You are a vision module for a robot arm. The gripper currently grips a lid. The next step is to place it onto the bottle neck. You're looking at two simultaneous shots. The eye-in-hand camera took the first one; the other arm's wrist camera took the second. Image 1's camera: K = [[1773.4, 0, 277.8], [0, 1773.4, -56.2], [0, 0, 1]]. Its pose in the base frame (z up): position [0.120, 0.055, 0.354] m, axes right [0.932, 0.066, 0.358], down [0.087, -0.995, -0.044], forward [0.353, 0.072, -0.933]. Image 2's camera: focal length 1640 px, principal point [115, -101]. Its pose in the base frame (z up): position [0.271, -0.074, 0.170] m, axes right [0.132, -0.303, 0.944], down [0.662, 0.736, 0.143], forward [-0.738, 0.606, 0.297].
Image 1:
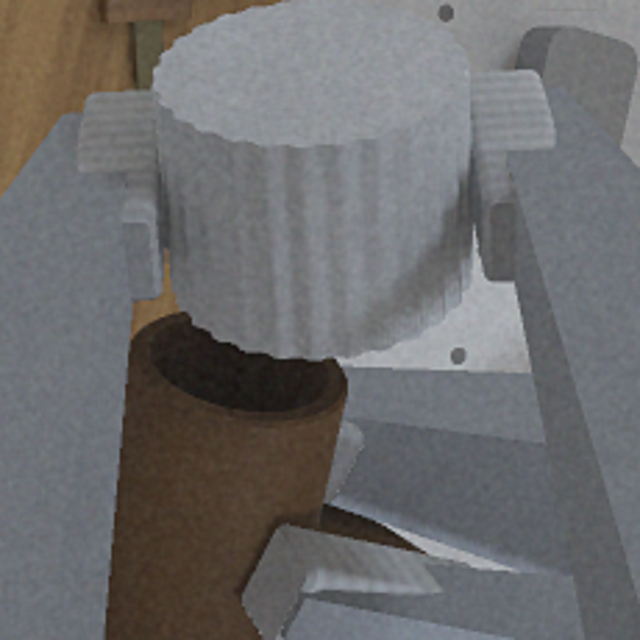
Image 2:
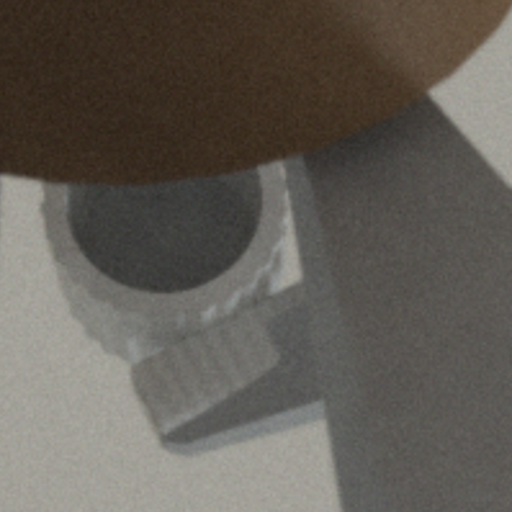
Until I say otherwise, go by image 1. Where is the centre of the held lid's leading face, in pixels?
[321, 267]
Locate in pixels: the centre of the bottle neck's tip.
[239, 362]
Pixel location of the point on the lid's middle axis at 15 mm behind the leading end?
[312, 99]
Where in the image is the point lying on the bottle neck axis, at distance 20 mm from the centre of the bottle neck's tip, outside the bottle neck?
[286, 131]
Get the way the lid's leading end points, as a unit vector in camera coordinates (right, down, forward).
[0.06, 0.92, 0.40]
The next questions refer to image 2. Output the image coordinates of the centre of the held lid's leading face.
[163, 196]
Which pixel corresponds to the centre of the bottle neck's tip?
[138, 99]
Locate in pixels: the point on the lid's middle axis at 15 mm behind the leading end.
[169, 250]
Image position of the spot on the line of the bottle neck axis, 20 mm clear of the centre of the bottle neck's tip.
[145, 228]
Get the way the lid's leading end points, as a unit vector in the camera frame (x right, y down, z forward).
[-0.07, -0.52, -0.85]
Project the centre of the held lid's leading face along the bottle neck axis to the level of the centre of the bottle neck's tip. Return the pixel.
[160, 134]
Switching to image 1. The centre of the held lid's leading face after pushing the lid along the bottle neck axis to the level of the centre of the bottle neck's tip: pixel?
[299, 372]
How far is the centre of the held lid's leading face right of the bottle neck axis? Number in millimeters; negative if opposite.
4.8
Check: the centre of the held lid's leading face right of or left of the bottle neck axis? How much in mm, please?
right, 4.8 mm
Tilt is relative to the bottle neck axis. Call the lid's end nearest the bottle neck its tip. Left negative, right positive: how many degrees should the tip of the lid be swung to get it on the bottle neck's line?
-12.9°
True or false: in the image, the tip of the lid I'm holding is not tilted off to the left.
True
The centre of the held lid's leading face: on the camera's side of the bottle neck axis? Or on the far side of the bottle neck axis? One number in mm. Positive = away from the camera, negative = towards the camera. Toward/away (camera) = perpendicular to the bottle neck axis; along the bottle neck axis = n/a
0.5
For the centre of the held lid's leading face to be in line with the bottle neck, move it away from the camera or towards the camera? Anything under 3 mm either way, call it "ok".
ok
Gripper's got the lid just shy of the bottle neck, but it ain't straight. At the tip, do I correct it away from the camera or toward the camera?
Toward
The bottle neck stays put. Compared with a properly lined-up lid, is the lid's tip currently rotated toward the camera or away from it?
The tip is rotated 9.8° away from the camera.
